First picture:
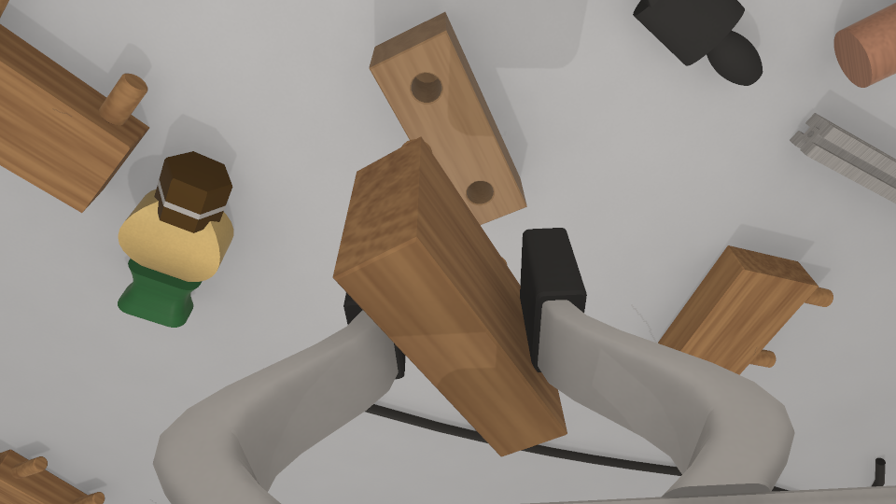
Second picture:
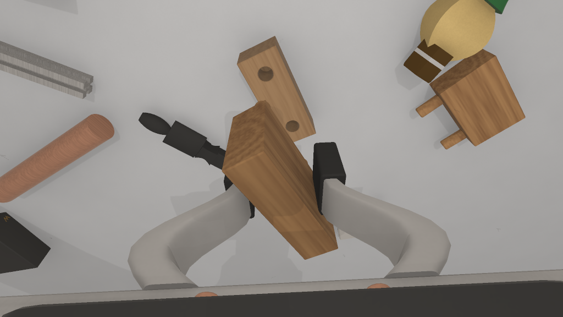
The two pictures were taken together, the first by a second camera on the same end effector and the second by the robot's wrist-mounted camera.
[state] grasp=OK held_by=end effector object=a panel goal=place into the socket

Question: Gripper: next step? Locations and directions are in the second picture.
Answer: Twist the panel 4.8° clockwise, as seen from its back end. Then slide it straight in.
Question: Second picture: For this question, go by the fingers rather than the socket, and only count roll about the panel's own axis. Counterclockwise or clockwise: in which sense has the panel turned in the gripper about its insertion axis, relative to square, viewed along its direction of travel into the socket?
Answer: Counterclockwise
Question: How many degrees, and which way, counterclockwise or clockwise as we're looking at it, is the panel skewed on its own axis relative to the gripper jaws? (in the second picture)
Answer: 27.5 degrees counterclockwise
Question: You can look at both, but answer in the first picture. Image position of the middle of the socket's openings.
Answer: (455, 144)
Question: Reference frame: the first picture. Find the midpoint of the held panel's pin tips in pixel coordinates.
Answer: (457, 212)
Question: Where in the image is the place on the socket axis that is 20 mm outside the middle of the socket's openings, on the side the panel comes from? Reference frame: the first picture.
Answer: (457, 182)
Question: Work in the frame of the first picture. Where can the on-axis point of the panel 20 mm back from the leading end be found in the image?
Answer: (460, 270)
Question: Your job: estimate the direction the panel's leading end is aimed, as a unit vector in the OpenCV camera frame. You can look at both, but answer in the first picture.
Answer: [-0.03, -0.61, 0.79]
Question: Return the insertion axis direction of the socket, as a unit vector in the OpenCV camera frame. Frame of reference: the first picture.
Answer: [-0.03, -0.61, 0.79]
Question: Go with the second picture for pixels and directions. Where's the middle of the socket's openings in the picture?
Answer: (279, 102)
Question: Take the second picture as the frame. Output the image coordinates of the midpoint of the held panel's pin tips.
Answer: (282, 137)
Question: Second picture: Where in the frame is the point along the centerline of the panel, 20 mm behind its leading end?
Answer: (284, 166)
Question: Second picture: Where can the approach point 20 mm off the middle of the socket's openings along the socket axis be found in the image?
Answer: (281, 121)
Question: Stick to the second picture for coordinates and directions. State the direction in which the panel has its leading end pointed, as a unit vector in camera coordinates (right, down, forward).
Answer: [-0.03, -0.61, 0.79]
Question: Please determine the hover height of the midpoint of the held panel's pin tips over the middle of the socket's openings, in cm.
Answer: 3.32
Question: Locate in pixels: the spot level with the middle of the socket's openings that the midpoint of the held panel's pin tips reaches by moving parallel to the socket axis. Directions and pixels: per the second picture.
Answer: (280, 102)
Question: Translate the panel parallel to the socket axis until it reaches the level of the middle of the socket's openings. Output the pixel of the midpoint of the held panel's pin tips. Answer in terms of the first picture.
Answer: (453, 144)
